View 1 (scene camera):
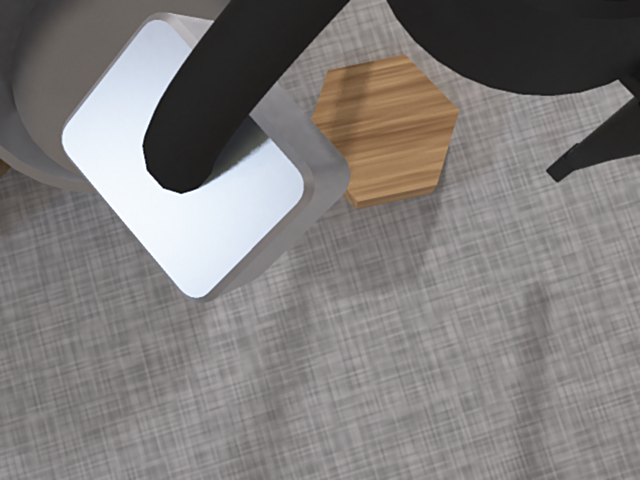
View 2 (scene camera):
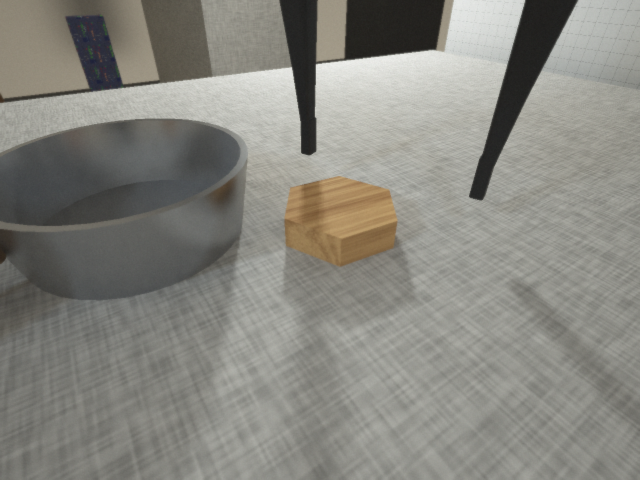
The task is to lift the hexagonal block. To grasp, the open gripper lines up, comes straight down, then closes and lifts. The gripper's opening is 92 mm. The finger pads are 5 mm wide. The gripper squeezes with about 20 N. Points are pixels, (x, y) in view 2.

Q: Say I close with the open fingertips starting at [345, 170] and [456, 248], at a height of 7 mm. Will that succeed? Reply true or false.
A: false
